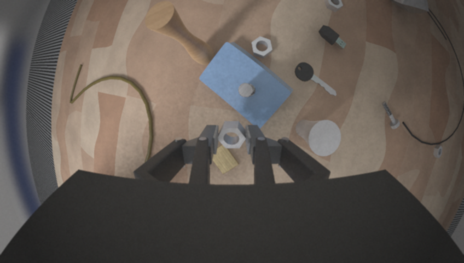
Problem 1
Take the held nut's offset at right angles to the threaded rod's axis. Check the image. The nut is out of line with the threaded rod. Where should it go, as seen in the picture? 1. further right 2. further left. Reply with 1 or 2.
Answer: 1
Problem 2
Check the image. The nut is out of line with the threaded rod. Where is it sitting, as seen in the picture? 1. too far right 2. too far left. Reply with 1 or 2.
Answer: 2
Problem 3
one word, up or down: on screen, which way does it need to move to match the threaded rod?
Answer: up
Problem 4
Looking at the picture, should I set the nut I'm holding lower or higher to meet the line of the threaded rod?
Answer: higher
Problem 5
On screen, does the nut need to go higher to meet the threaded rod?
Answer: Yes
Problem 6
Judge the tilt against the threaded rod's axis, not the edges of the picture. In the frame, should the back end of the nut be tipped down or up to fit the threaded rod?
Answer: up
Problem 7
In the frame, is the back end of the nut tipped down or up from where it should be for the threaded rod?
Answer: down
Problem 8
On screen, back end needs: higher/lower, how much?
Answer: Higher, 22°
